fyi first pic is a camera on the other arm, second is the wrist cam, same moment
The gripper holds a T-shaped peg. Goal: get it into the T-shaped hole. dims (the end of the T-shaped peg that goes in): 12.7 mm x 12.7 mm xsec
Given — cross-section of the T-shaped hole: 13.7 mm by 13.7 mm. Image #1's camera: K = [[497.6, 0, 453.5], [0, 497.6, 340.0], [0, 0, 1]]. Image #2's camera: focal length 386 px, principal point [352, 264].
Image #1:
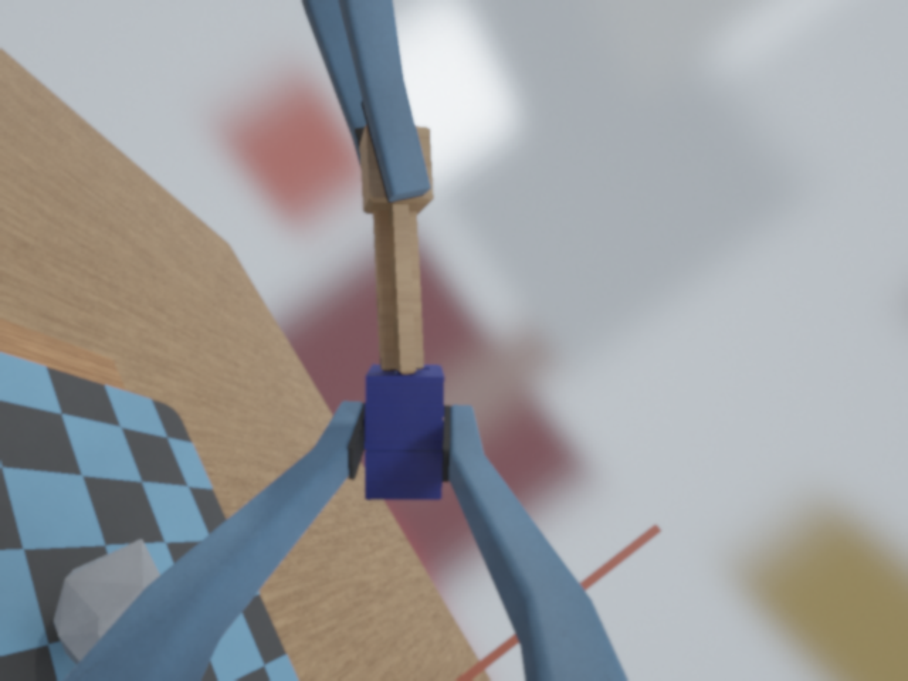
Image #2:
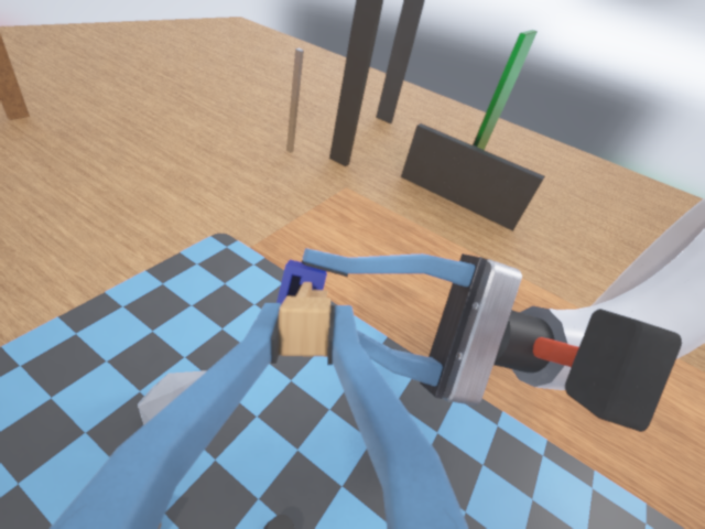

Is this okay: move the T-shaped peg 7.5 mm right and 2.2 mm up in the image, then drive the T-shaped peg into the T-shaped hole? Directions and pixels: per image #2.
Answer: No. That move goes the wrong way. Swing the T-shaped peg's back end 4 deg right and 3 deg up in the image, pivoting on its tip. Twist it 12 deg clockwise, as seen from its back end. Shift the T-shaped peg 7.5 mm left and 2.2 mm up in the image. Then slide it straight in.
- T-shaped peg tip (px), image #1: [404, 371]
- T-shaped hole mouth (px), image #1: [406, 370]
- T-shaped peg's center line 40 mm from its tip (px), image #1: [398, 234]
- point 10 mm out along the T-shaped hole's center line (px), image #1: [406, 337]
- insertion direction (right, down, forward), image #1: [-0.02, 0.99, 0.10]
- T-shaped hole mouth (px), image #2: [301, 289]
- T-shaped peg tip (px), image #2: [315, 293]
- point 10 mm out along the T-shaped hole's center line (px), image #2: [300, 292]
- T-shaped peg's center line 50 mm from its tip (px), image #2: [307, 319]
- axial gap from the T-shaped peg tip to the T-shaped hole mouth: 0.8 mm
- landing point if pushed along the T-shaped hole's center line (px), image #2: [315, 293]
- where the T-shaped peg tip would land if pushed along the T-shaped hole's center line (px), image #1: [404, 374]
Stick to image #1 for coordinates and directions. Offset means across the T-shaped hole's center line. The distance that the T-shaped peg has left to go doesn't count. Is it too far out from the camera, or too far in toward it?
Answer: Too far in toward the camera, 7.8 mm.
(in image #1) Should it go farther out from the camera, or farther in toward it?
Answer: Farther out from the camera, 7.8 mm.
